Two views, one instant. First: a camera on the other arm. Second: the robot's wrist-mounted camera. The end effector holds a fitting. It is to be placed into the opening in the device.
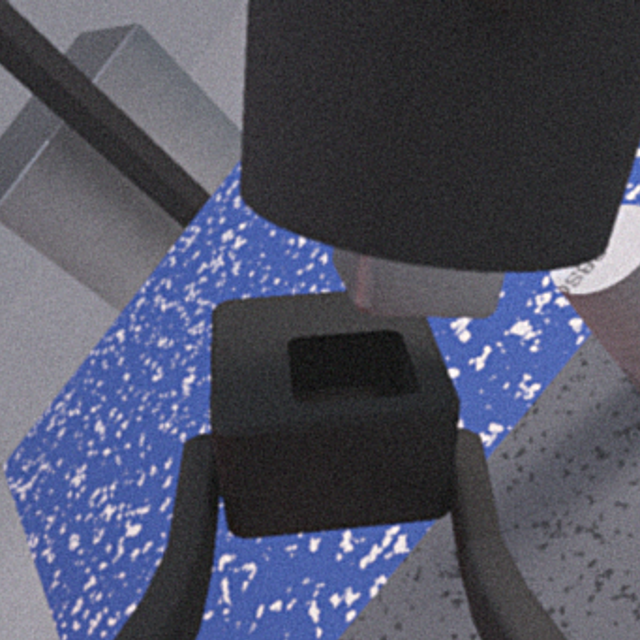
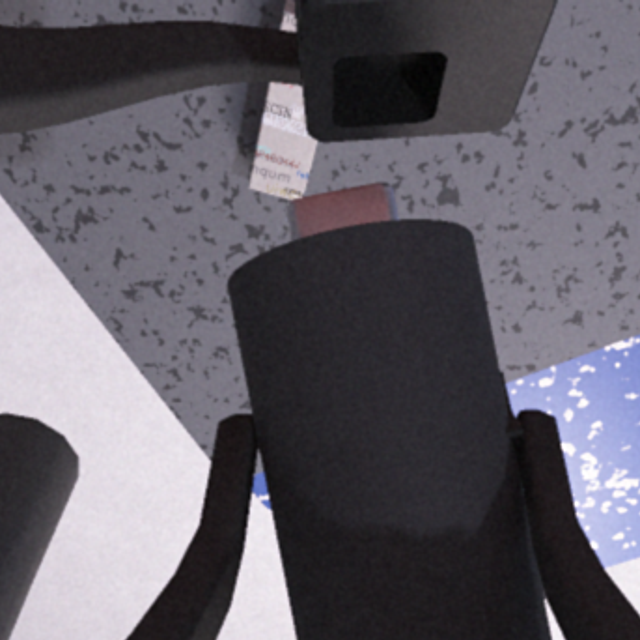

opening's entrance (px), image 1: [350, 364]
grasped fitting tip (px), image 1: [410, 289]
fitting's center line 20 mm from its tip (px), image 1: [449, 62]
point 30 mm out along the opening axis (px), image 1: [346, 82]
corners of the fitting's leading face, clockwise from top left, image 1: [332, 262], [452, 268], [496, 319], [359, 314]
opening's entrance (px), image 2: [387, 92]
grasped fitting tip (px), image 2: [339, 208]
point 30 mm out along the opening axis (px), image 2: [414, 312]
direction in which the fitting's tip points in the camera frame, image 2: [-0.19, -0.98, 0.00]
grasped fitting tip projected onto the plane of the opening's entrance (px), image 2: [329, 119]
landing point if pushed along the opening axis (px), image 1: [406, 397]
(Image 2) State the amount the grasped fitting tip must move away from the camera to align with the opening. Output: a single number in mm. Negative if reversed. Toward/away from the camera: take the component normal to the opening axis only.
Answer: -4
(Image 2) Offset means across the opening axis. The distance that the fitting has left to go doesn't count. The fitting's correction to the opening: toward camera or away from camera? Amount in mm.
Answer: Toward camera, 4 mm.
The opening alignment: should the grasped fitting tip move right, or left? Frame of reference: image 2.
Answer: right
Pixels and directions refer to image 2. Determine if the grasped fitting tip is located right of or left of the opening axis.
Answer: left
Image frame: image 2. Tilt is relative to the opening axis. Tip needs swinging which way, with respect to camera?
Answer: Away from the camera.
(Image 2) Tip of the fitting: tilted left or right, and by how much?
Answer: Left by 4°
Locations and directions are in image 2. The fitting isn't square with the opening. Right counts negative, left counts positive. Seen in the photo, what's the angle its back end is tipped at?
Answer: -4°
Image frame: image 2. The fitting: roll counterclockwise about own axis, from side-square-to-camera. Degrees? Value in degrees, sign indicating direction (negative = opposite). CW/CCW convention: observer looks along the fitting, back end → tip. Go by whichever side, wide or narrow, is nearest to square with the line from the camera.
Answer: -2
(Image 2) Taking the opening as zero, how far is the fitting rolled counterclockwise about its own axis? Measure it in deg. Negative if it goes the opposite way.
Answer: +4
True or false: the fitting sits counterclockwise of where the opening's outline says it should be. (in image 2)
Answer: True.
